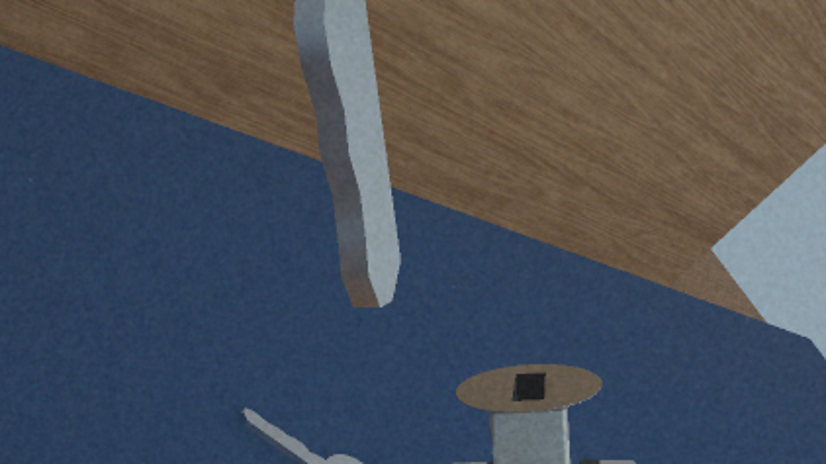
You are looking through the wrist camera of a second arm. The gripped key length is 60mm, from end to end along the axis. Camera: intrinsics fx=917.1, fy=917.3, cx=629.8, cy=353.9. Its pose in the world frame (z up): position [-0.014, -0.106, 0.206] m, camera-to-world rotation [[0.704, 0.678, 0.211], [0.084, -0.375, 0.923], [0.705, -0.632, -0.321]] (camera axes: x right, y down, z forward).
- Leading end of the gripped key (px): (372, 304)
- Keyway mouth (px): (529, 386)
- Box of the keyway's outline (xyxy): [511, 372, 545, 401]
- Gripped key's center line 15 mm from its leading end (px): (346, 124)
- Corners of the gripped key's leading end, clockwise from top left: (353, 307), (365, 300), (392, 300), (380, 307)
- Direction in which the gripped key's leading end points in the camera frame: [0.06, 0.95, 0.30]
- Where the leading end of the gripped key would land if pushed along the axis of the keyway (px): (384, 402)
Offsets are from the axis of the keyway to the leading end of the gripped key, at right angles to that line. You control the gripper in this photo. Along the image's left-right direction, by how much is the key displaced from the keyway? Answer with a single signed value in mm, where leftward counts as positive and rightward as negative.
+13.0 mm
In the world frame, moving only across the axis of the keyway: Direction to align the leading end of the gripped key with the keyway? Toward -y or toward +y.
+y
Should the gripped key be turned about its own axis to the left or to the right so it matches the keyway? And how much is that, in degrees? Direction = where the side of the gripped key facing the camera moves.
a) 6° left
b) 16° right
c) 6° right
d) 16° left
b
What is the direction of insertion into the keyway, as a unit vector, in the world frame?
[0.73, -0.09, -0.68]
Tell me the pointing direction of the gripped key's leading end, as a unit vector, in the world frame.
[0.75, -0.07, -0.66]
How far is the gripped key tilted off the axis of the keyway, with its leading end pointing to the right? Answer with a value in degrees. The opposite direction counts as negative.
2
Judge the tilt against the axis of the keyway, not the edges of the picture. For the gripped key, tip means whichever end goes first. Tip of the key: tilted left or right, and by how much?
Right by 2°
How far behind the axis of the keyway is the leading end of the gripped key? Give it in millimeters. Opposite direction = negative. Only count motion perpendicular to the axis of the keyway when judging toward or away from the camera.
-0.6
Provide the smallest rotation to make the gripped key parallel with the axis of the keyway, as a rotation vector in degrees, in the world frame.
[0, 2, -1]
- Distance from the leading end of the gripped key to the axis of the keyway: 13.0 mm
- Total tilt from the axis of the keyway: 2°
